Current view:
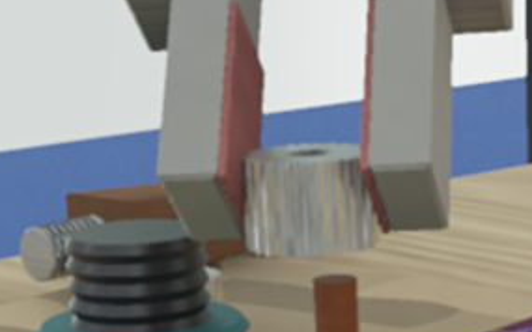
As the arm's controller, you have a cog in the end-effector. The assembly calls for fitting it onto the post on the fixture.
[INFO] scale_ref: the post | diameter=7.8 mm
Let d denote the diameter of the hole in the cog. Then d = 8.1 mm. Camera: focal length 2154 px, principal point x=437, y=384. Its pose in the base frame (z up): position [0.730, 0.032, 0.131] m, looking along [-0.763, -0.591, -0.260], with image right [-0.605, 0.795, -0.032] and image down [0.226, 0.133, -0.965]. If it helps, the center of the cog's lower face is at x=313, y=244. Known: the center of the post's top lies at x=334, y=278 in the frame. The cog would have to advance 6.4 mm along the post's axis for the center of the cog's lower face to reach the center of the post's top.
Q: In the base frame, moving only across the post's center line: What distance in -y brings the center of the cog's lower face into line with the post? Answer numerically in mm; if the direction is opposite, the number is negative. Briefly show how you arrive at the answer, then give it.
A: Move right ≈ 3.5 mm, along [-0.65, 0.76, 0.00]
Move away from the camera ≈ 0.6 mm, along [-0.76, -0.65, 0.00]
y: 3.5 × 0.76 + 0.6 × -0.65 = 2.3 mm
So: -2.3
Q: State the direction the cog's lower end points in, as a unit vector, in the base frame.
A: [0.00, 0.01, -1.00]
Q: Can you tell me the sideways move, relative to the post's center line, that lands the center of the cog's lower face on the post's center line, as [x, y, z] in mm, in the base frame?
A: [-2.7, 2.3, 0.0]
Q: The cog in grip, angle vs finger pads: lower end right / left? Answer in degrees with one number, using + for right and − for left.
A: -2
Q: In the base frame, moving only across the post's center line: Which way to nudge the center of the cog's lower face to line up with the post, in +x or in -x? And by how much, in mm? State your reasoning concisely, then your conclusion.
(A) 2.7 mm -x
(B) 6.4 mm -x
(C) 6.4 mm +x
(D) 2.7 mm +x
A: Move right ≈ 3.5 mm, along [-0.65, 0.76, 0.00]
Move away from the camera ≈ 0.6 mm, along [-0.76, -0.65, 0.00]
x: 3.5 × -0.65 + 0.6 × -0.76 = -2.7 mm
So: A
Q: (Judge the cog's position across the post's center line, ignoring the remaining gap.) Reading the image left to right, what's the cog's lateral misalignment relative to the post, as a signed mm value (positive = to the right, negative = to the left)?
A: -3.5 mm
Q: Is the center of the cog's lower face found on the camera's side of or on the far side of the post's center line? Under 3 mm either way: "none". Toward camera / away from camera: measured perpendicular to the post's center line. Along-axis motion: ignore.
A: none
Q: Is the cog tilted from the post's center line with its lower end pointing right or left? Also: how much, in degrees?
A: 0 degrees
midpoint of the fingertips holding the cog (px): x=305, y=206
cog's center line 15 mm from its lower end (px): x=309, y=159
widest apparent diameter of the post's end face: 44 px
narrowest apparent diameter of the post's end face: 9 px
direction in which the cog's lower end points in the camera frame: [0.04, 0.97, 0.25]
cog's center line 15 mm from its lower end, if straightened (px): x=309, y=159
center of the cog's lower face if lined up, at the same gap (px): x=333, y=242
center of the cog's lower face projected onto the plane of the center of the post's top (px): x=315, y=280
